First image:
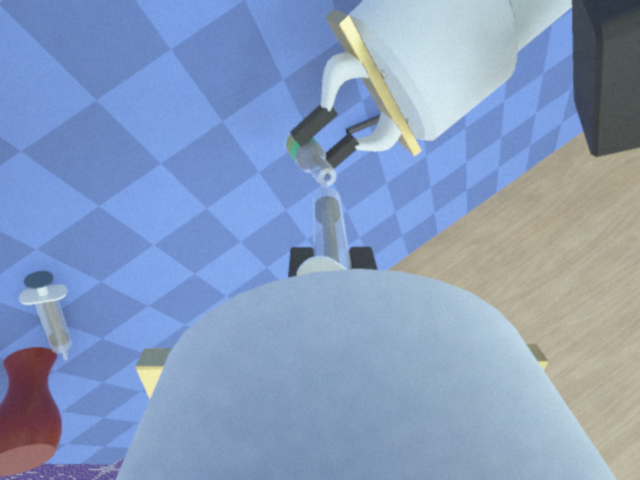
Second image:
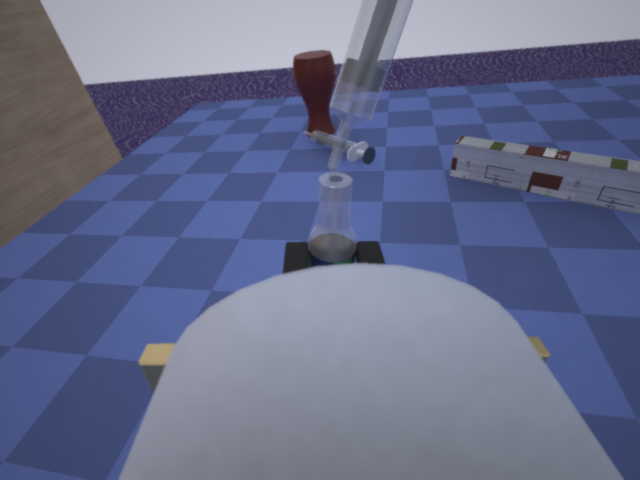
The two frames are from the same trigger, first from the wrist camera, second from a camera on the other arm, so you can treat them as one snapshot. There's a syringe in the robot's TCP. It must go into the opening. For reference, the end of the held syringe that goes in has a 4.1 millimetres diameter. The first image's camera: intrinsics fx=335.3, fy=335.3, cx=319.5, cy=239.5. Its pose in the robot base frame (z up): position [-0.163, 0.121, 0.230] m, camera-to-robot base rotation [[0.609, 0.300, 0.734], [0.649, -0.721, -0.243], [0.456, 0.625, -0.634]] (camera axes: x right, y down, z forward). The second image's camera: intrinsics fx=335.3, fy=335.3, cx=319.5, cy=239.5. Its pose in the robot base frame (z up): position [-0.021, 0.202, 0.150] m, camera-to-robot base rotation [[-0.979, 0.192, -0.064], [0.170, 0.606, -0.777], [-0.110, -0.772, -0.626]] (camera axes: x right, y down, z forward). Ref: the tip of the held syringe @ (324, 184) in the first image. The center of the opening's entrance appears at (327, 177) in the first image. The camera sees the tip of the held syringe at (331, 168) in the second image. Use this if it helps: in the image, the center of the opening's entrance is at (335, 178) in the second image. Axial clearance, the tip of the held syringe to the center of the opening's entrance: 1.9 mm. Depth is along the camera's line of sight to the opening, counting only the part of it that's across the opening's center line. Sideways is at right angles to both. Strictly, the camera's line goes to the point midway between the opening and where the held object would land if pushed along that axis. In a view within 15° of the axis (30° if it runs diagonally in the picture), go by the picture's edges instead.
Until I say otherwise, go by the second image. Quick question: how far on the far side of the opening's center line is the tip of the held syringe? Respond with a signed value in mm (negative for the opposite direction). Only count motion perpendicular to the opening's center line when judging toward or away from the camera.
+3
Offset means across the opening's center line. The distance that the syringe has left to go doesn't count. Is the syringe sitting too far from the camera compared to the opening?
Yes
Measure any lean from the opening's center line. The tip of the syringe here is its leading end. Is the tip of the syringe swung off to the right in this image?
No.
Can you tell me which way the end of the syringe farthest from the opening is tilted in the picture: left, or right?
Right
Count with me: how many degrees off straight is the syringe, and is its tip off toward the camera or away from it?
13.4 degrees, toward the camera.
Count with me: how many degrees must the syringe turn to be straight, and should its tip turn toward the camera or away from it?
13.4 degrees, away from the camera.
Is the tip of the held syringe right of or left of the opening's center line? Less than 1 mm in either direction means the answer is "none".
Left
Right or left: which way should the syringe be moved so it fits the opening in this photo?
right
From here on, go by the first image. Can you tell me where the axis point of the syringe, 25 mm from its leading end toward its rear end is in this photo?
(326, 206)
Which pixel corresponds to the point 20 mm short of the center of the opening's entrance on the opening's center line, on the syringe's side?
(342, 195)
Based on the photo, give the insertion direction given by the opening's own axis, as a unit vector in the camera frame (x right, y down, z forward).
[-0.36, -0.59, 0.72]
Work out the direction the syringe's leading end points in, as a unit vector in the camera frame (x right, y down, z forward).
[-0.02, -0.54, 0.84]
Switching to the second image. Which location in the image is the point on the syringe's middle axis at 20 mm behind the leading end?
(351, 108)
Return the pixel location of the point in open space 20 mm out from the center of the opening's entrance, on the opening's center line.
(338, 117)
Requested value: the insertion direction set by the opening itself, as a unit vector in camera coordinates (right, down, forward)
[-0.02, 0.80, 0.60]
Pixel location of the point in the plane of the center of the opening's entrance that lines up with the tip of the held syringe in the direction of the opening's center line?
(331, 174)
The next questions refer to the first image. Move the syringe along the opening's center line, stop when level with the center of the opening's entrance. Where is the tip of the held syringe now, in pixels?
(323, 183)
